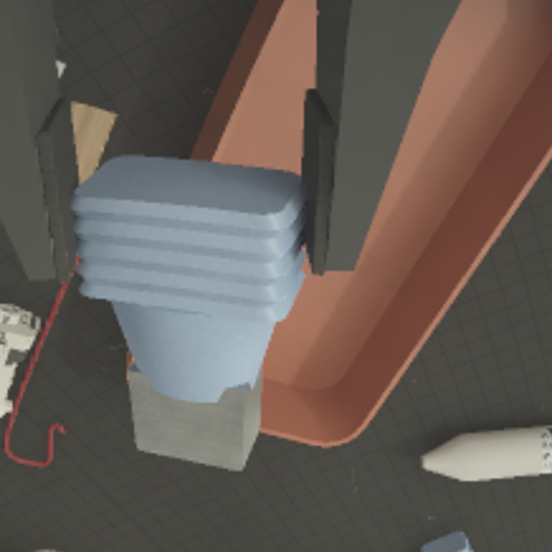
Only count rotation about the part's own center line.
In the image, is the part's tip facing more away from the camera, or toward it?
Away
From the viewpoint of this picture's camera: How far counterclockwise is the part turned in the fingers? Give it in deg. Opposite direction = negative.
-19
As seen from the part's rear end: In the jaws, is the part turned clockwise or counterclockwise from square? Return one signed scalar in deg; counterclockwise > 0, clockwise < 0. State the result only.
-19
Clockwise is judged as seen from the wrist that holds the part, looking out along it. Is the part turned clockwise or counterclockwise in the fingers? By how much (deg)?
Clockwise, 19 deg
